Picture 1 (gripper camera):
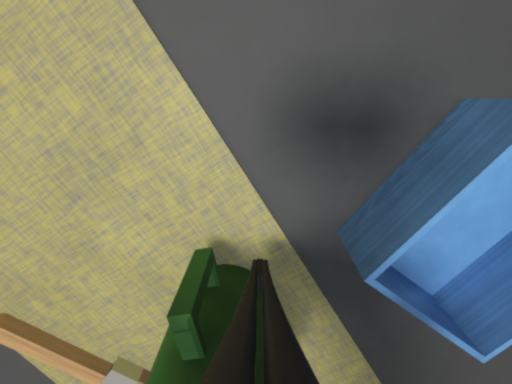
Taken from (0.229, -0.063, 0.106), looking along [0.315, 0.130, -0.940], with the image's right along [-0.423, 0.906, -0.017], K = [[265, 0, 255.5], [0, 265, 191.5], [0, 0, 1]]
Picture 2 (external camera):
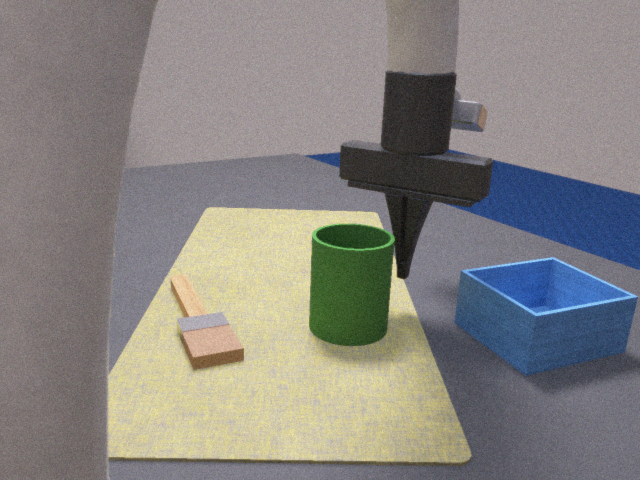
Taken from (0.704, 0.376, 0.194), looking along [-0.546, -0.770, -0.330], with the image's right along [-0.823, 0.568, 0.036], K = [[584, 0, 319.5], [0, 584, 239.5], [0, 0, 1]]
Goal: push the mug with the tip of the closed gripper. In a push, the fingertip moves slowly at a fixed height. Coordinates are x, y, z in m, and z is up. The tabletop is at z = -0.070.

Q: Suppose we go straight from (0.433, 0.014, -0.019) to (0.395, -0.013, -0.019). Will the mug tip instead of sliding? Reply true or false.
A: false
